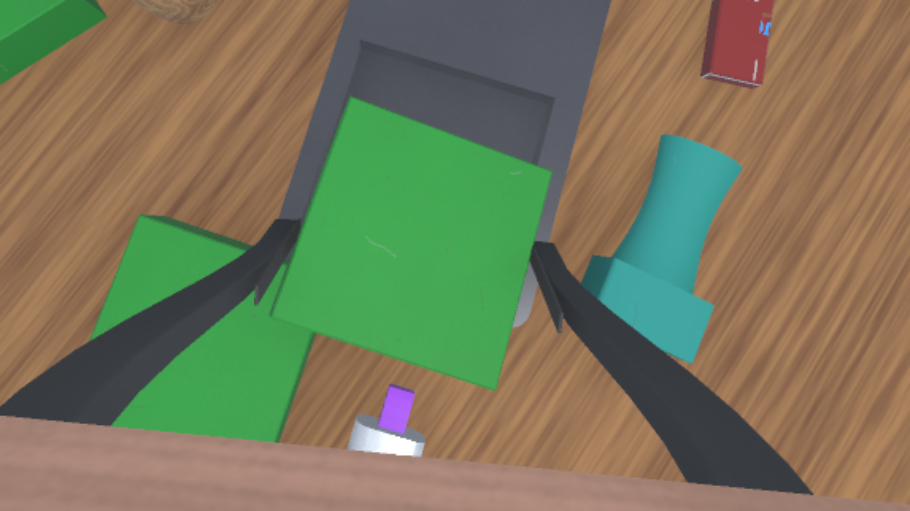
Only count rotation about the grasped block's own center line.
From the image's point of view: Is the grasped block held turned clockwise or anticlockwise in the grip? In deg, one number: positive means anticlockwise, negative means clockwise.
-12.9
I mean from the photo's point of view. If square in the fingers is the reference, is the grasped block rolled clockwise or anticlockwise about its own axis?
clockwise
